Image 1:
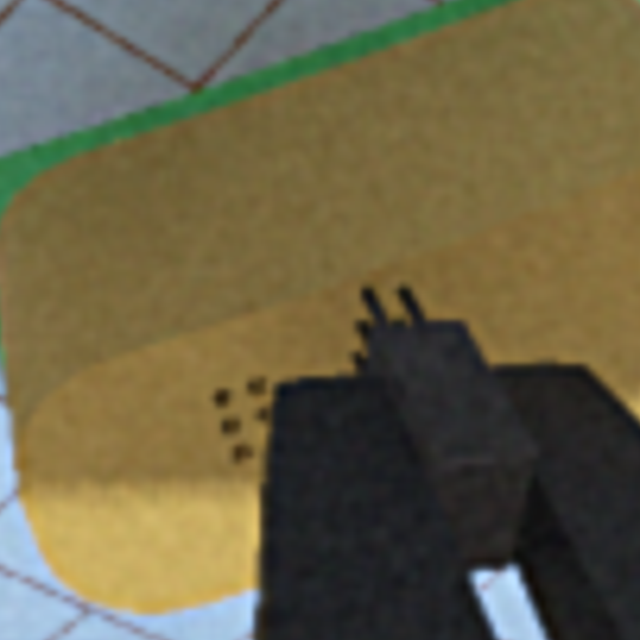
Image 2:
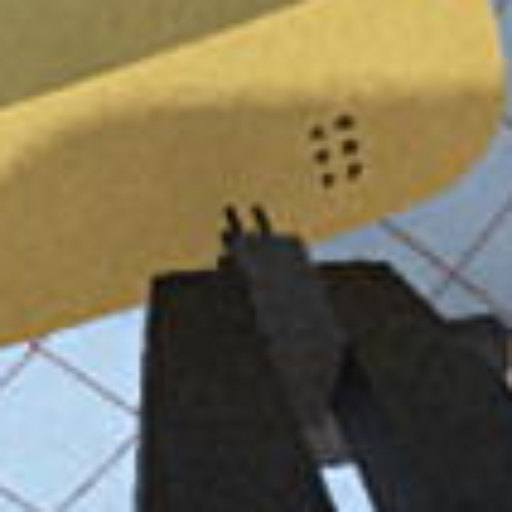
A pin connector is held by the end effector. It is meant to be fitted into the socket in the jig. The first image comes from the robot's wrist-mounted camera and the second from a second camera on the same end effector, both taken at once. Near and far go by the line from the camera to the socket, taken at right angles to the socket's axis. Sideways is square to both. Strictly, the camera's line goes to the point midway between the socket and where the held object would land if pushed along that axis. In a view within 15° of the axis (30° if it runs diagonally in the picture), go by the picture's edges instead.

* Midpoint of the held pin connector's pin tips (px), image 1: (380, 323)
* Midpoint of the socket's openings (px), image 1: (251, 420)
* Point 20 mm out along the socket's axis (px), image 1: (304, 600)
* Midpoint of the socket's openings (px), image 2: (336, 153)
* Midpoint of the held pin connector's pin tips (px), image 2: (239, 234)
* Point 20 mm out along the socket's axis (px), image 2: (411, 274)
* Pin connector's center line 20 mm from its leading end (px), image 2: (291, 367)
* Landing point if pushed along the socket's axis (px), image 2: (238, 233)
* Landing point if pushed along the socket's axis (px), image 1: (379, 322)

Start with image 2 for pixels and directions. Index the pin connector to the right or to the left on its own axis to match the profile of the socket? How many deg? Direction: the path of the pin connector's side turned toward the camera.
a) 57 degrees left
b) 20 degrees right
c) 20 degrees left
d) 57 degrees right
c

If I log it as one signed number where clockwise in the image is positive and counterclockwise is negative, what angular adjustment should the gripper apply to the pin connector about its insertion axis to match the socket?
-20°

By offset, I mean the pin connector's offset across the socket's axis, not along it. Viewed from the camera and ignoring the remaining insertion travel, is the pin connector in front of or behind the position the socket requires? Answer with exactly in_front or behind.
behind
